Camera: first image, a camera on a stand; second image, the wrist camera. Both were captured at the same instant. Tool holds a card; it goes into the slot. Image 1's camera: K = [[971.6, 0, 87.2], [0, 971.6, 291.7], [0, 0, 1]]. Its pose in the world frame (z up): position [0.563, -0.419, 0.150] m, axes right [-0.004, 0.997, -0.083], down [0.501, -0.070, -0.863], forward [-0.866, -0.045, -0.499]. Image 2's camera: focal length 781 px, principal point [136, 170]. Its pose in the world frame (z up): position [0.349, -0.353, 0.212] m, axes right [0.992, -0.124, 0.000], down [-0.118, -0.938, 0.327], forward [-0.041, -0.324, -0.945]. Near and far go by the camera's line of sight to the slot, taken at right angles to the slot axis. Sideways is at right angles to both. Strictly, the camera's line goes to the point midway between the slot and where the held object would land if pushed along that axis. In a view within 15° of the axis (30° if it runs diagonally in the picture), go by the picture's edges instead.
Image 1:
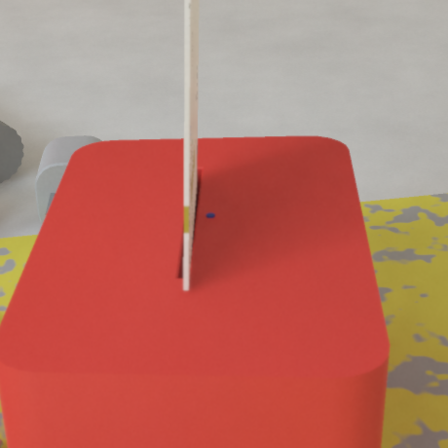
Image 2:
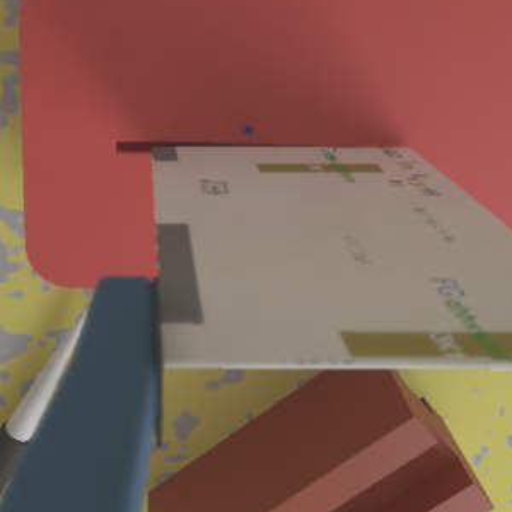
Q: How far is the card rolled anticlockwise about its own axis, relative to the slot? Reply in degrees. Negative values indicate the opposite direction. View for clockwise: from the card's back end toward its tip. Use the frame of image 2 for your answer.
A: 1
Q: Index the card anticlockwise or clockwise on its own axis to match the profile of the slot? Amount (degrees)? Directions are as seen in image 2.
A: clockwise, 1 degree
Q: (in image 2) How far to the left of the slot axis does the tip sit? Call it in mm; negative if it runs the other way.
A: -6
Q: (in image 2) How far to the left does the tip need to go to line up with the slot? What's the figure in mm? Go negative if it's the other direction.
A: 6
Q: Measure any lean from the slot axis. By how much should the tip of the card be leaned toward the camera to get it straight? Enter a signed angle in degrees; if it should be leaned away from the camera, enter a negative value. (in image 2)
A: 2°
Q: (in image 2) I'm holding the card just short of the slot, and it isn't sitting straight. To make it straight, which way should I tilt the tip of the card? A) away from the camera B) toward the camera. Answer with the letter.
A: B
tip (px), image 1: [191, 229]
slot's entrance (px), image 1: [191, 216]
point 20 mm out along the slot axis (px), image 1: [188, 132]
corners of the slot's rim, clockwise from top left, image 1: [193, 167], [202, 167], [188, 276], [177, 276]
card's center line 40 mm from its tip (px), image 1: [192, 46]
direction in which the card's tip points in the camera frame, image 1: [0.05, 0.87, 0.50]
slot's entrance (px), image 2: [246, 149]
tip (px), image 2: [280, 148]
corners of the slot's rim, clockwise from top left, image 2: [116, 141], [377, 147], [376, 157], [116, 151]
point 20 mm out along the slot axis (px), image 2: [261, 181]
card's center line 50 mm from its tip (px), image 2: [337, 237]
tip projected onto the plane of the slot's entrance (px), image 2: [279, 148]
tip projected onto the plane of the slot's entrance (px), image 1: [191, 230]
